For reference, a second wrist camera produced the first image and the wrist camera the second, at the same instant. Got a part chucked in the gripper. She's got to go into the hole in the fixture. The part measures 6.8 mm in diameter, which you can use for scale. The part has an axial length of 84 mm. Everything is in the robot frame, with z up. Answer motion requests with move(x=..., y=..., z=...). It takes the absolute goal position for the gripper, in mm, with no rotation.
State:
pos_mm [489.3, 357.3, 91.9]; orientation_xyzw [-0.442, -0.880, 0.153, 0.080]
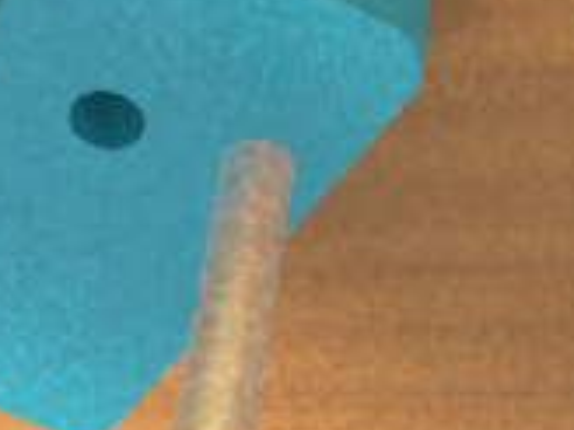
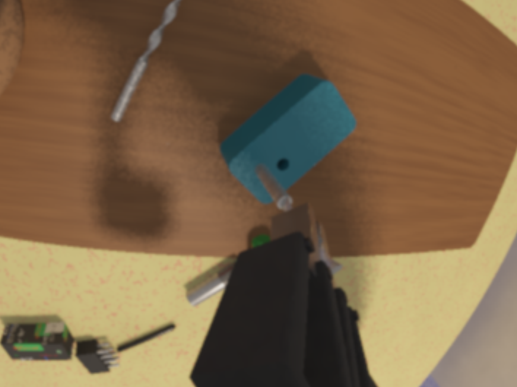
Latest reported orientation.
[-0.442, -0.880, 0.153, 0.080]
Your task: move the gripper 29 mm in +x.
move(x=518.3, y=357.3, z=91.9)
